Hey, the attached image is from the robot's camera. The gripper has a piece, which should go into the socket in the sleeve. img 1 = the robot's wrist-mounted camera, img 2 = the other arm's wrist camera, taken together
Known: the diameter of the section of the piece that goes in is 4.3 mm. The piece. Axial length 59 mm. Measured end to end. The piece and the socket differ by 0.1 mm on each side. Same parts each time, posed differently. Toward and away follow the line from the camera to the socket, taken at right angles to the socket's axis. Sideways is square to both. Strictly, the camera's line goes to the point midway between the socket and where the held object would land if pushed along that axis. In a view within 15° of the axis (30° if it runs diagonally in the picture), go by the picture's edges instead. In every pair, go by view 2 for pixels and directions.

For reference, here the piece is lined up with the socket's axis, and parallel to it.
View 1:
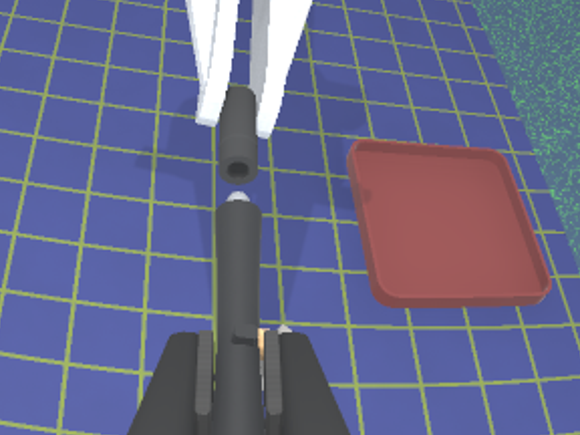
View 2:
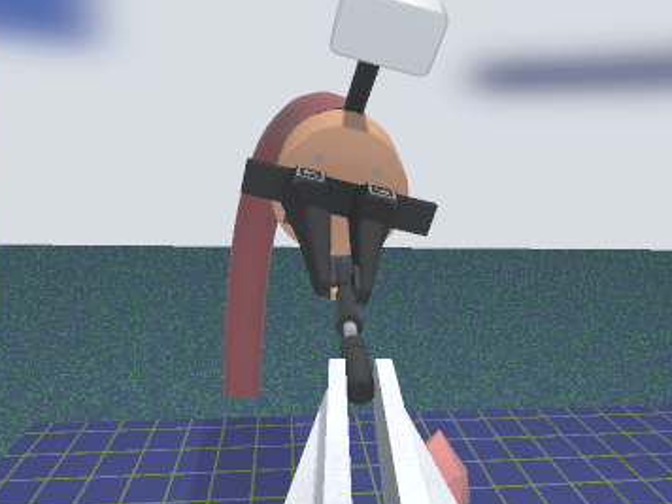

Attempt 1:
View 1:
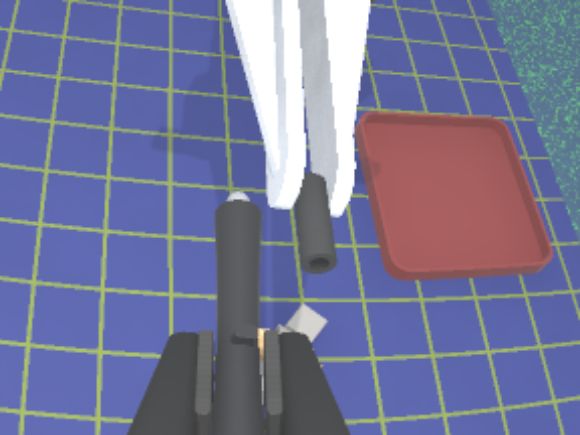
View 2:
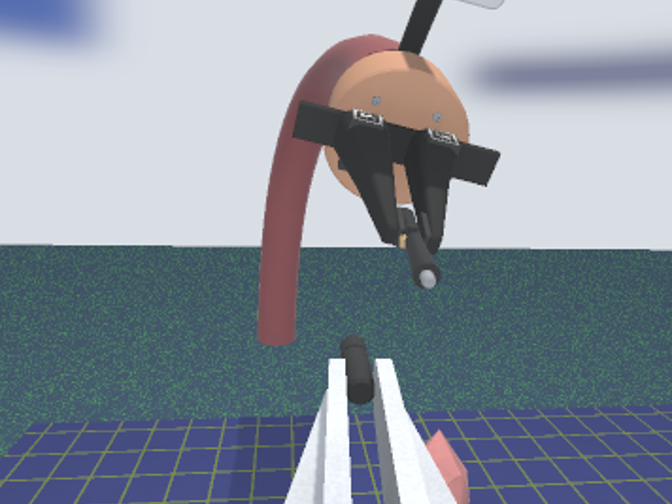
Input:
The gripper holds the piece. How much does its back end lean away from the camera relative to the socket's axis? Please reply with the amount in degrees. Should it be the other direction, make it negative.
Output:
-4
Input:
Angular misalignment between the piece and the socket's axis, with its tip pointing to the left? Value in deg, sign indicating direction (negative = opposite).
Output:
5
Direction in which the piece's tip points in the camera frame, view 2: [0.00, 0.32, -0.95]

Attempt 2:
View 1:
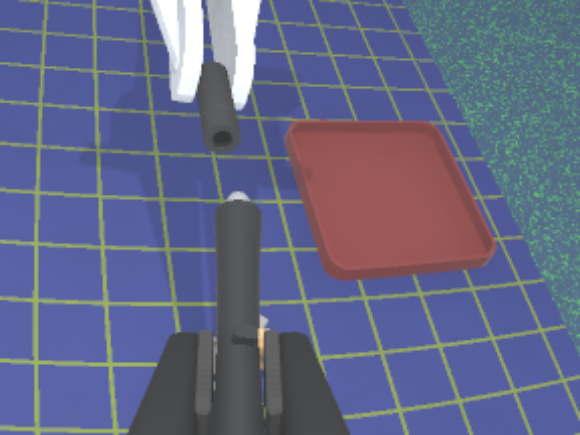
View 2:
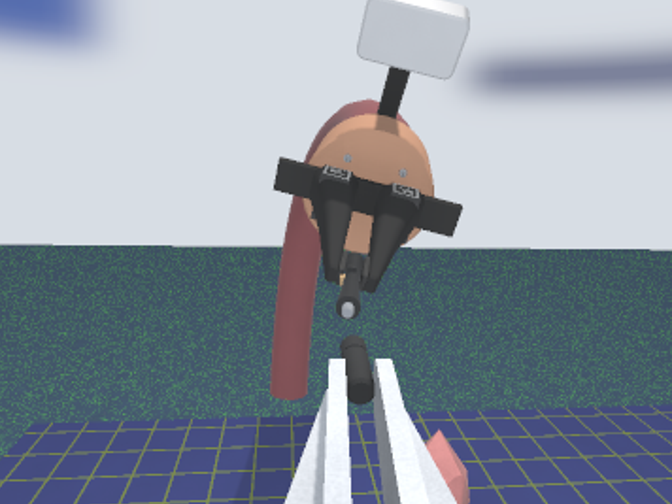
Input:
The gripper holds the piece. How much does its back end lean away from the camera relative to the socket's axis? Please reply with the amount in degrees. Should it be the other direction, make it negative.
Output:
3
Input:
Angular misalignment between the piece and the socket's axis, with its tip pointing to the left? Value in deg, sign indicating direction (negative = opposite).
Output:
7
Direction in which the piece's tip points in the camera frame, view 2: [-0.08, 0.20, -0.98]

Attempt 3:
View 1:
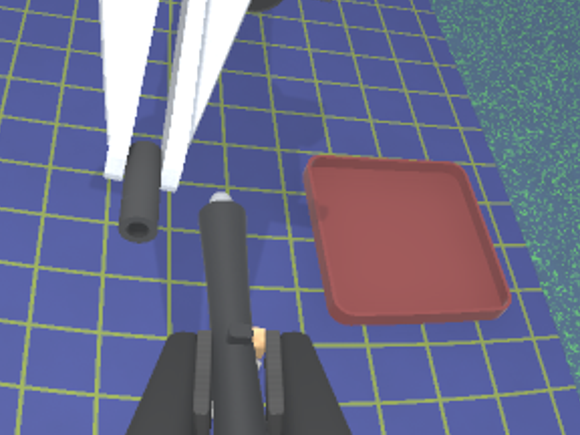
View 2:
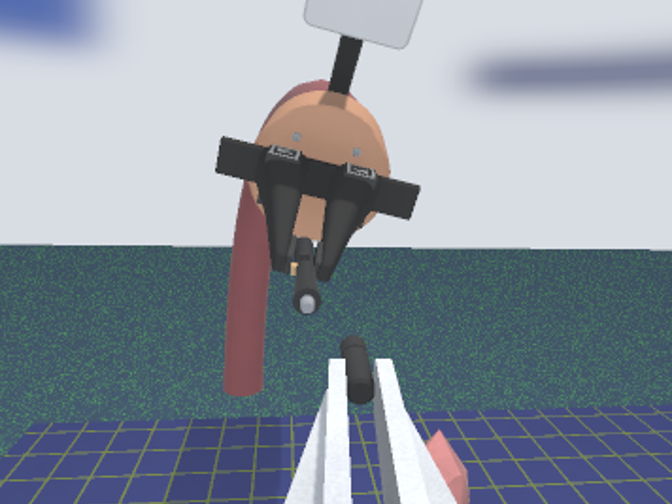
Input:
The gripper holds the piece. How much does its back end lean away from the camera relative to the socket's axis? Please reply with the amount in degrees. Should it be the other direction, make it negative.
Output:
-1
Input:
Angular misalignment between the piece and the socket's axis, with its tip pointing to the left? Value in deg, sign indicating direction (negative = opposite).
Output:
-2
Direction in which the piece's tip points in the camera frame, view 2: [0.09, 0.24, -0.97]

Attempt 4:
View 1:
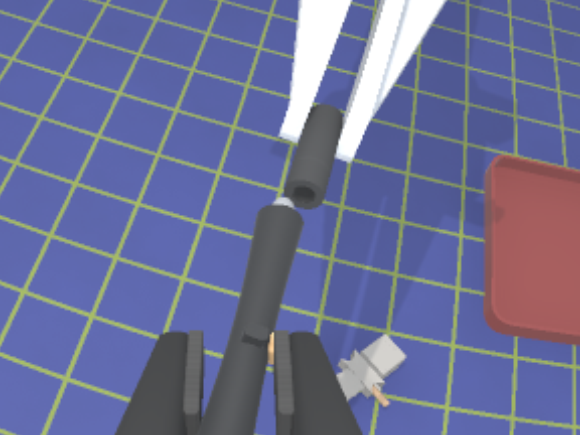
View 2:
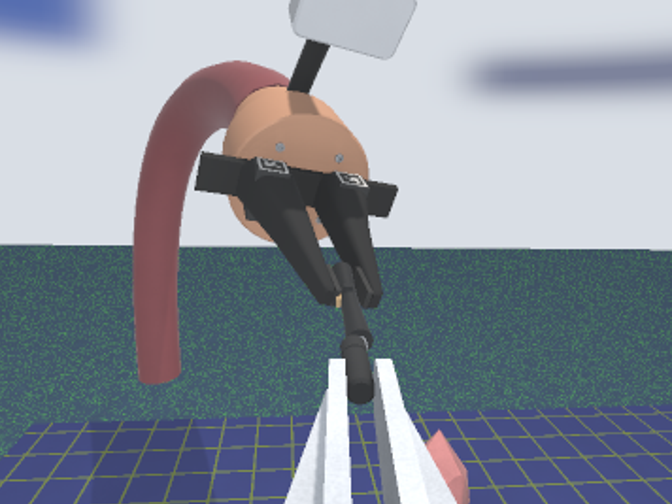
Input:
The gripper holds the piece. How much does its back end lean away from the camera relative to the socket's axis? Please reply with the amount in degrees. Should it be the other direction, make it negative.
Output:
-4
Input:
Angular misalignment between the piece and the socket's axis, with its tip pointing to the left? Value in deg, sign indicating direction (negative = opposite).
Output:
-2
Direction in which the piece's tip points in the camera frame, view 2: [0.10, 0.29, -0.95]

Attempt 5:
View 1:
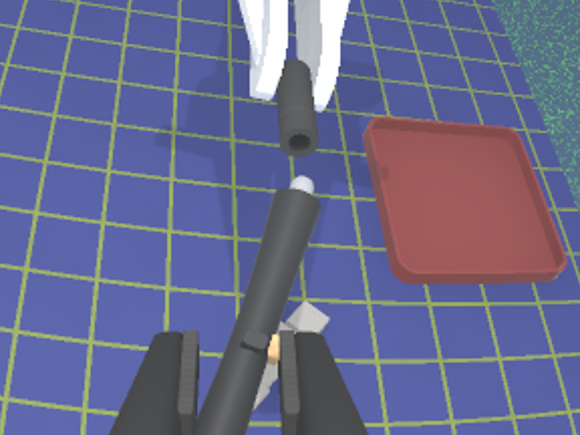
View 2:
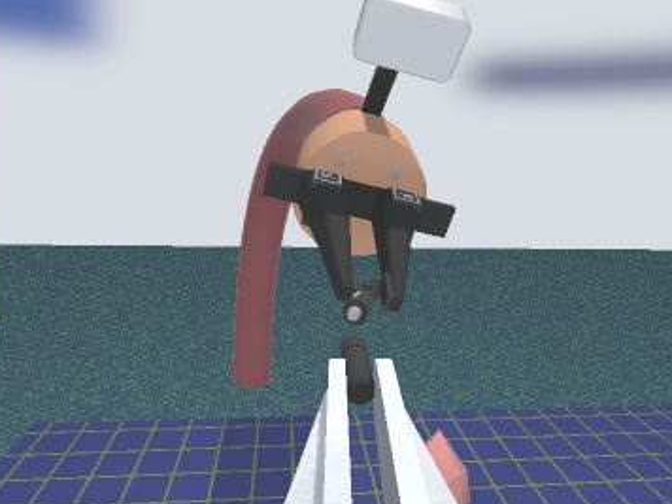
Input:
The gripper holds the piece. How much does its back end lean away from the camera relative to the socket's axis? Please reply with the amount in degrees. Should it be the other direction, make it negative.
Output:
16
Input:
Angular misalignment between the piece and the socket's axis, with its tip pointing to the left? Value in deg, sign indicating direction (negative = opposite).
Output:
12
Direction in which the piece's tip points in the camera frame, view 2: [-0.20, -0.01, -0.98]
